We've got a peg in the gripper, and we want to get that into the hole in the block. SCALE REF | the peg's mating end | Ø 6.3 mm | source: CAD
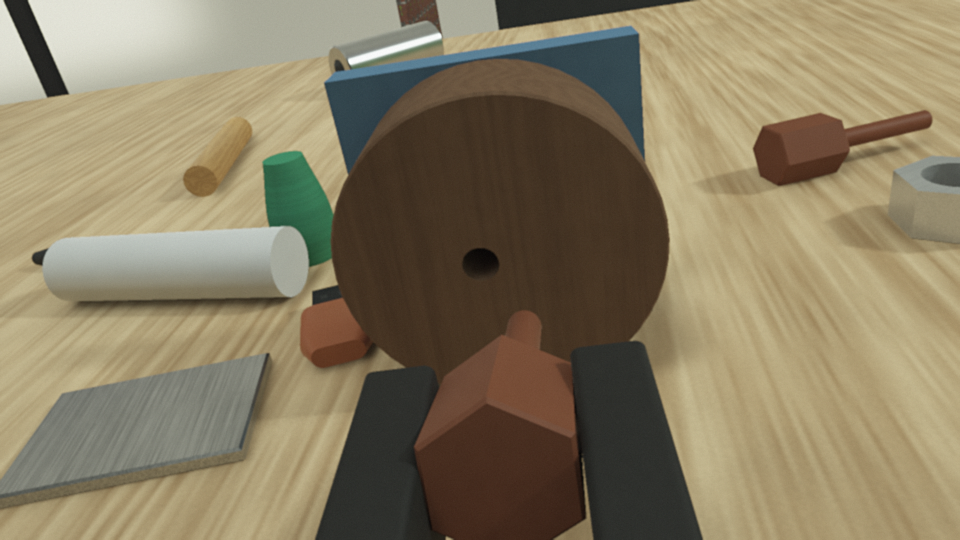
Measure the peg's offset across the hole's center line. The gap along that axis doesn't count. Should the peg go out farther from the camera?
No

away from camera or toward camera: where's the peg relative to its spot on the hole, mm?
away from camera, 8 mm

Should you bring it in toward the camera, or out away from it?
In toward the camera

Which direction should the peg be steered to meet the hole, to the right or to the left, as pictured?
It should be steered to the left.

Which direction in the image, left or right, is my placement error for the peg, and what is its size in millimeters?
Right, 9 mm

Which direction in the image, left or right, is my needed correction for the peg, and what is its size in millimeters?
Left, 9 mm

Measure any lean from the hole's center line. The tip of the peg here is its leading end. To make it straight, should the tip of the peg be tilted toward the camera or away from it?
The tip should be tilted 15° toward the camera.

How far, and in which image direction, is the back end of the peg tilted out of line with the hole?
4° to the left

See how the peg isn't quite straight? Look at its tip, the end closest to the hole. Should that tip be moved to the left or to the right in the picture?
Left

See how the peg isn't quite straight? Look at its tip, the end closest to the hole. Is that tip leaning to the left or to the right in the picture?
Right
